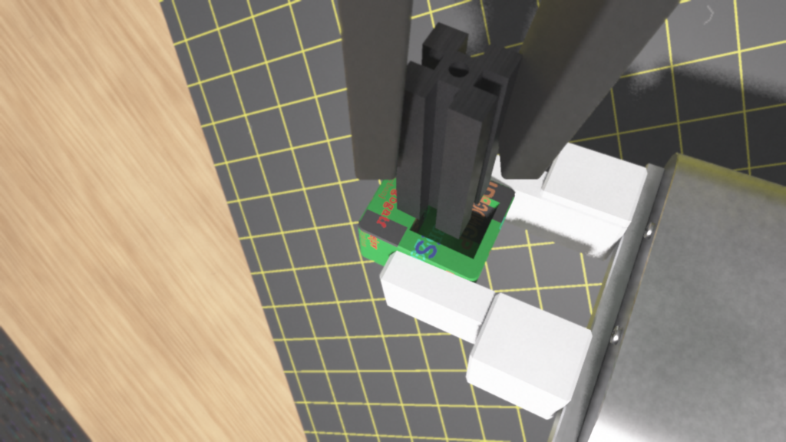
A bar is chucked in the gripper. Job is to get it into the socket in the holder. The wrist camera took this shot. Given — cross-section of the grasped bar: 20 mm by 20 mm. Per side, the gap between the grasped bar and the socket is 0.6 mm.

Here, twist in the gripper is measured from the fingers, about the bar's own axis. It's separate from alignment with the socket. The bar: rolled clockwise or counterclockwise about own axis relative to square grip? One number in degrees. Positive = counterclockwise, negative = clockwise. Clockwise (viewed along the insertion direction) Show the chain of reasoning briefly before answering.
Across its tip, its midline runs from (413, 183) to (474, 211)
Square in the fingers, that would run from (409, 198) to (477, 196)
So it's rolled about 31° clockwise
=> -31
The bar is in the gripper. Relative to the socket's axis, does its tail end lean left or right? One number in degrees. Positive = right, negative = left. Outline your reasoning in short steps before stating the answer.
Tip at (443, 197)
50 mm back along its center line: (457, 81)
If it were straight, that would be at (467, 85)
The difference has a component of 10.6 px left
At about 4.74 px/mm, that's 10.6 / 4.74 = 2.2 mm
Its tail end leans asin(2.2 / 50) = 3° that way, so its tip points right
=> -3
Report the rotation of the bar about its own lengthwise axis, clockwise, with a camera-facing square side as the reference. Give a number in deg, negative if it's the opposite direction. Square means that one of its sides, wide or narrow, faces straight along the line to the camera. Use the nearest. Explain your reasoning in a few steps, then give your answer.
Across its tip, its midline runs from (413, 183) to (474, 211)
Square to the camera, that would run from (409, 193) to (477, 201)
So it's rolled about 21° clockwise
=> 21
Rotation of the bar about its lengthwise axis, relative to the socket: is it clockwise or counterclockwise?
clockwise
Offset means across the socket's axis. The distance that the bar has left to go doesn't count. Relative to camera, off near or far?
Far
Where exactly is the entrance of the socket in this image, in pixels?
(455, 216)
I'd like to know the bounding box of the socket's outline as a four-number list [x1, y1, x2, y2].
[409, 176, 499, 259]
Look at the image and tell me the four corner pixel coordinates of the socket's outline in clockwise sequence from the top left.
(437, 176), (499, 202), (473, 259), (409, 230)
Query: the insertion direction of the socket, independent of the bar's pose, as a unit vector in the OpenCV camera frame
[-0.02, 0.43, 0.90]
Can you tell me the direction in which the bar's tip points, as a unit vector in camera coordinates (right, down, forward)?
[0.02, 0.45, 0.89]
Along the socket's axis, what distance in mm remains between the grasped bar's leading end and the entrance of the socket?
8.8 mm
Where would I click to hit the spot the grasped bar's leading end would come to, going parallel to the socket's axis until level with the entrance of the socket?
(440, 210)
